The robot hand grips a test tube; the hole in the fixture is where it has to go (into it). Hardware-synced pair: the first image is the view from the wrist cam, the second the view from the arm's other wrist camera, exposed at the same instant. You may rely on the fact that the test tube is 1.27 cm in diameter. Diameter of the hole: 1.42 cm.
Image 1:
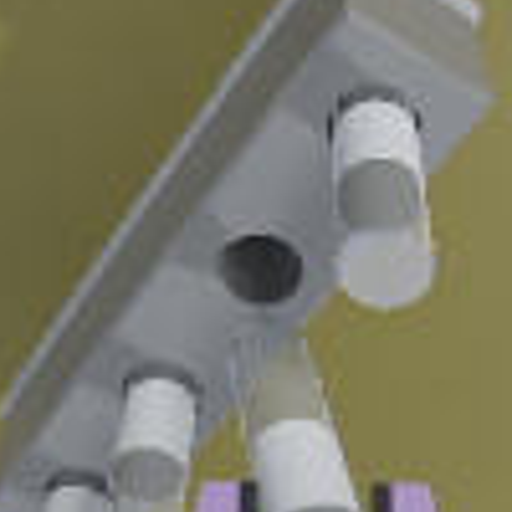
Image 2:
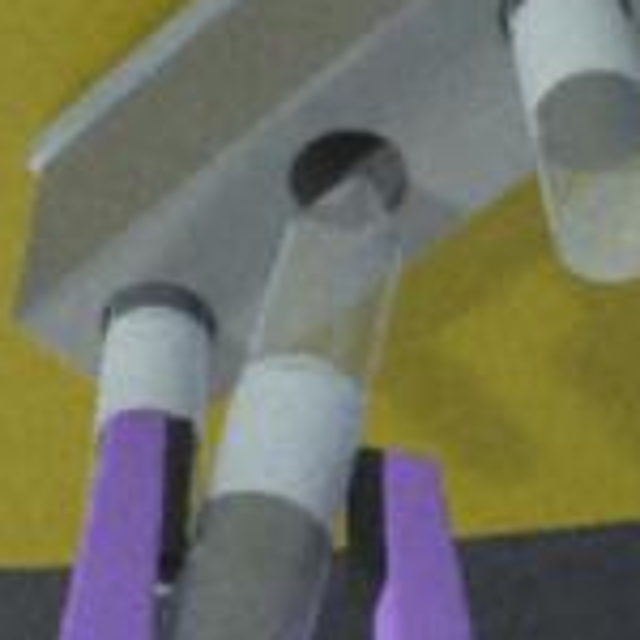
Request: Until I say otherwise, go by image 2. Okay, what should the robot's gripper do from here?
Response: Swing the test tube's tail end 11° right, pivoting on its leading end. Shift the test tube 1.2 mm left and 4.4 mm to the far side. Then slide it straight in.
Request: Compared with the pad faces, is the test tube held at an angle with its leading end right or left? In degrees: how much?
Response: Right, 11°
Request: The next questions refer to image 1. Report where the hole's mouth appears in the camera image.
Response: (259, 271)
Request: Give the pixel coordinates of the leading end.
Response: (258, 318)
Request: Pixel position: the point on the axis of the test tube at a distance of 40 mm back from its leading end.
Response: (299, 475)
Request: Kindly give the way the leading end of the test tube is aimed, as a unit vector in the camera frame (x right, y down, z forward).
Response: [-0.17, -0.49, 0.85]
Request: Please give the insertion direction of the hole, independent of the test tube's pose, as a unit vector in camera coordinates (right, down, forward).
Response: [0.01, -0.55, 0.83]
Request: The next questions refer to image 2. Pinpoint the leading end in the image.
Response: (360, 187)
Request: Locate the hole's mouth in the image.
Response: (349, 181)
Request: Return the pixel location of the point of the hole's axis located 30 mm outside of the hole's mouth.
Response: (357, 350)
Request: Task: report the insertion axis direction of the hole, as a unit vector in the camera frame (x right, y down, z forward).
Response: [0.01, -0.55, 0.83]
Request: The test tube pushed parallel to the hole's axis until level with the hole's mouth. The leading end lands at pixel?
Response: (358, 150)
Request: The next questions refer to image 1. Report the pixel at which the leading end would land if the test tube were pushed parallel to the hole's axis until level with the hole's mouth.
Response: (260, 293)
